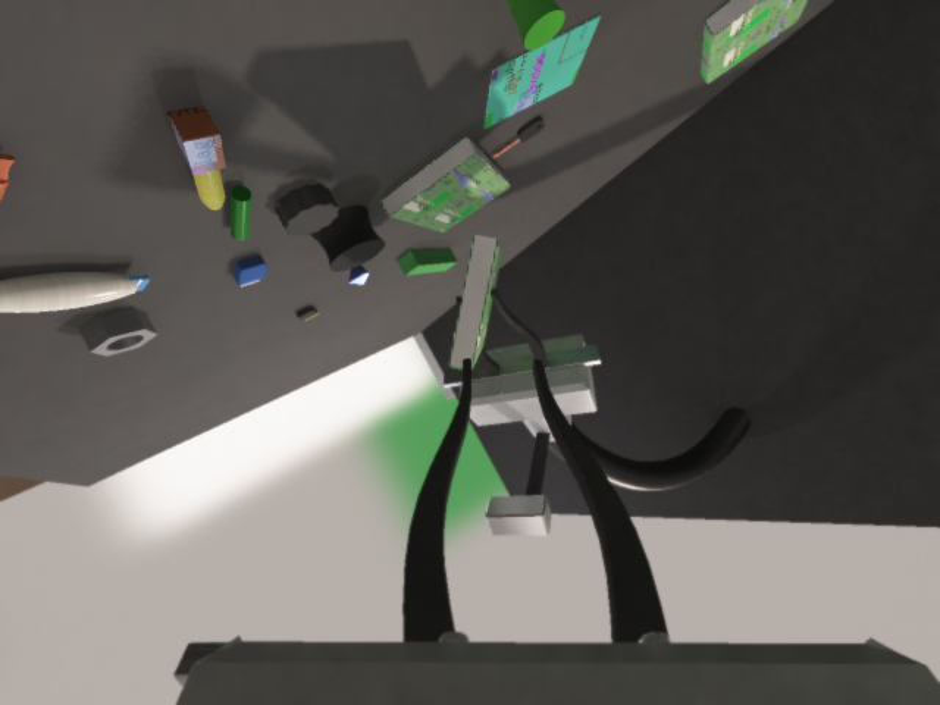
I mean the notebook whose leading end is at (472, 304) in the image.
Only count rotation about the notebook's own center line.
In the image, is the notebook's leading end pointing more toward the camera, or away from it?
Toward
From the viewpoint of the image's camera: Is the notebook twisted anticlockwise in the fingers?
No
